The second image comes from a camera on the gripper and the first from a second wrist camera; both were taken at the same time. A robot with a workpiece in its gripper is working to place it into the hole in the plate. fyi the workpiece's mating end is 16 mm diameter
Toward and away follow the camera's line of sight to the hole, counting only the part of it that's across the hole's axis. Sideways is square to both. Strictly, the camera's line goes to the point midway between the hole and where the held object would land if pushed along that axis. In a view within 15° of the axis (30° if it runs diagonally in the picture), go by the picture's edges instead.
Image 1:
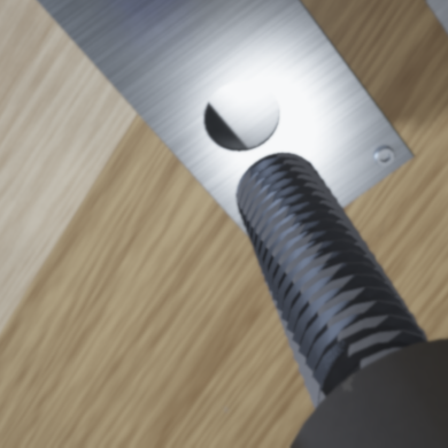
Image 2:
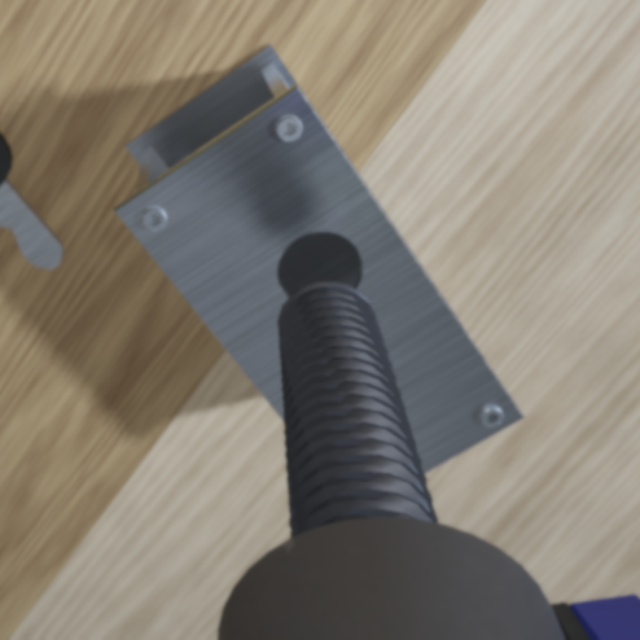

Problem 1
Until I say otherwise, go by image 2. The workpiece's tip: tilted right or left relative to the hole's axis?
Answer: right
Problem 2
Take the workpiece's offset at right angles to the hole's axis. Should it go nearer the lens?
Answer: No
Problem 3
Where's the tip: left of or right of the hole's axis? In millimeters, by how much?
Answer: left, 2.0 mm
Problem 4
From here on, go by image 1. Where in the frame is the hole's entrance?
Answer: [242, 117]
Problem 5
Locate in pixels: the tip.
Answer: [277, 189]
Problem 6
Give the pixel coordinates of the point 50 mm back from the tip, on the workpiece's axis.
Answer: [398, 423]
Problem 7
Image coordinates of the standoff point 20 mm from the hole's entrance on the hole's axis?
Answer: [255, 165]
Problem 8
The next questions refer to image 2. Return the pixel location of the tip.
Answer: [327, 323]
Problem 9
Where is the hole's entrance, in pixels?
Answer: [320, 271]
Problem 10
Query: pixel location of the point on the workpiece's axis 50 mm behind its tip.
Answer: [376, 602]
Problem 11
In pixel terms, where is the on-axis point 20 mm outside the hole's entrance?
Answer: [342, 327]
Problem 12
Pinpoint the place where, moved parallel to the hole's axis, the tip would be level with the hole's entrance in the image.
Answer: [303, 256]
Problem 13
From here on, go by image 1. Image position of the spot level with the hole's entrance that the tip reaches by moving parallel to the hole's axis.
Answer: [258, 129]
